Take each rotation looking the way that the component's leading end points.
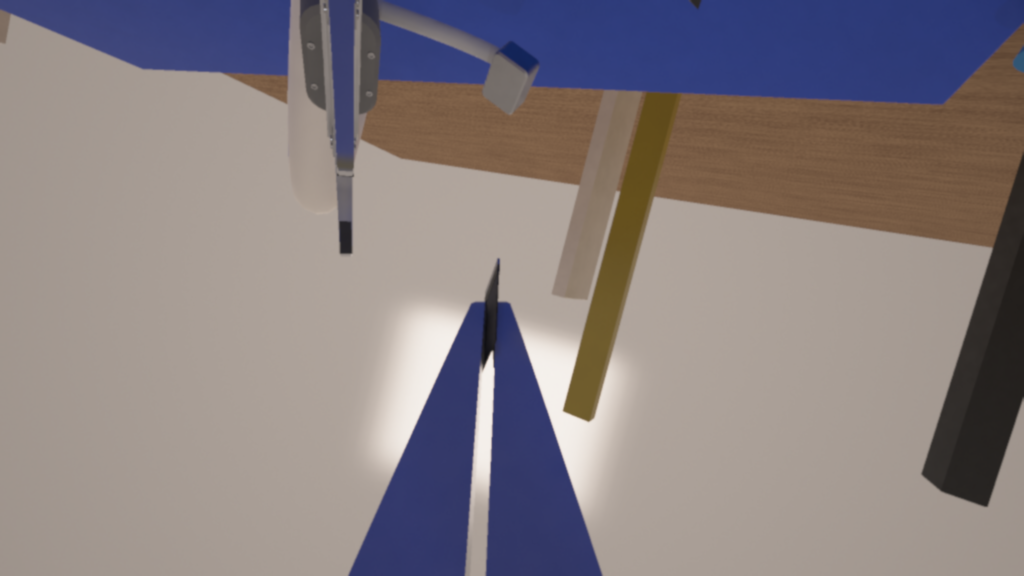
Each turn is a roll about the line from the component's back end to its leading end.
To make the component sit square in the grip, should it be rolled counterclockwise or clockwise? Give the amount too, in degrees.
counterclockwise, 18°
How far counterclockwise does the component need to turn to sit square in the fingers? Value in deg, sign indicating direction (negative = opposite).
+18
